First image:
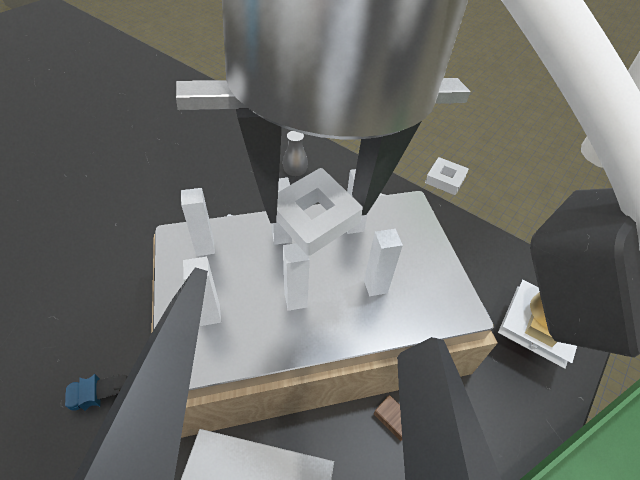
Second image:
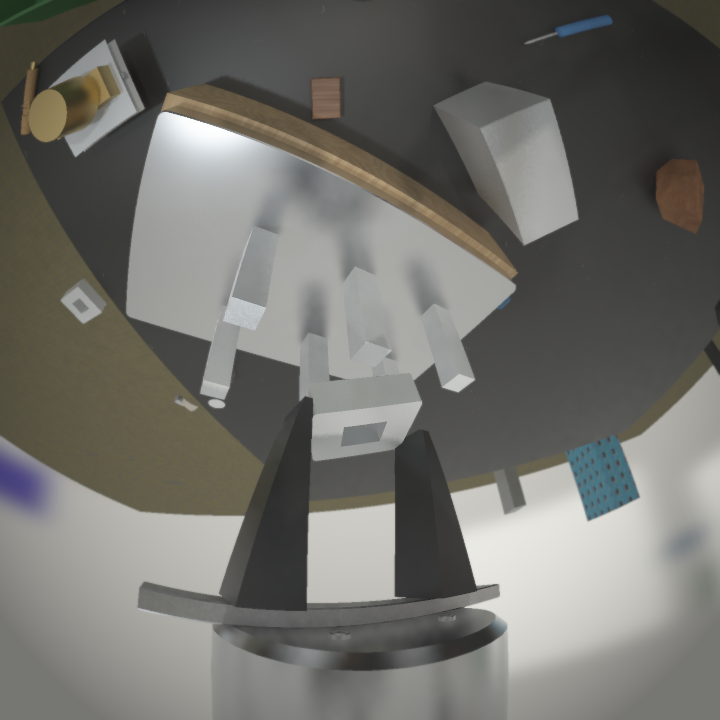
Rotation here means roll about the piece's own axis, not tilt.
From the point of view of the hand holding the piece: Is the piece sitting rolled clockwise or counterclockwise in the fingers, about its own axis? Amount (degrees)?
Counterclockwise, 25°

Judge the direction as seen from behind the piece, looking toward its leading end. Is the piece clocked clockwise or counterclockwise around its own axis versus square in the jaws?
Counterclockwise
